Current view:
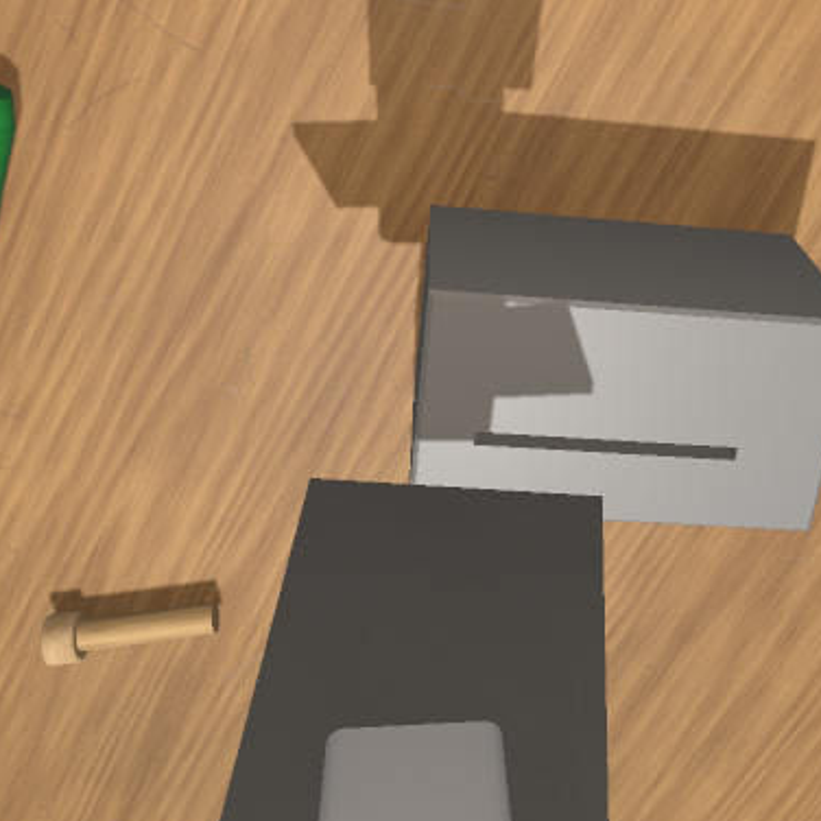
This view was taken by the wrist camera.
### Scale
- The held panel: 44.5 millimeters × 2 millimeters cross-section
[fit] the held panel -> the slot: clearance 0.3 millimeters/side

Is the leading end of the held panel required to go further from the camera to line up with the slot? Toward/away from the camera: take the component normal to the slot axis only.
Yes
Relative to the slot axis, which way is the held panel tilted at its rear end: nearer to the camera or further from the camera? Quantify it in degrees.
Further, 15 degrees
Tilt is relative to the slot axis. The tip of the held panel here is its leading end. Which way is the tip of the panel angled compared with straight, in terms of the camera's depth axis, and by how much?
Toward the camera, 15°
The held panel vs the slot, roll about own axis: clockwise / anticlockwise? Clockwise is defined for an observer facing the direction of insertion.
Anticlockwise
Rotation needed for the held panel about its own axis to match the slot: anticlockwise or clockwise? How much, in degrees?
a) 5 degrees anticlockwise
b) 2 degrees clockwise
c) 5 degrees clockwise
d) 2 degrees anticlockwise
c
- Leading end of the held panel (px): [455, 490]
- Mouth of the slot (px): [607, 446]
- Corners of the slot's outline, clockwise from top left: [475, 431], [737, 447], [734, 460], [473, 445]
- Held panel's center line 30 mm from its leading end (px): [433, 678]
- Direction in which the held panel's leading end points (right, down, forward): [0.05, -0.59, 0.81]
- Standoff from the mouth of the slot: 15.4 mm
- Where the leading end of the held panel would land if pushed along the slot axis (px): [454, 434]
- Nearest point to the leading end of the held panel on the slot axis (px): [621, 502]
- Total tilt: 17 degrees
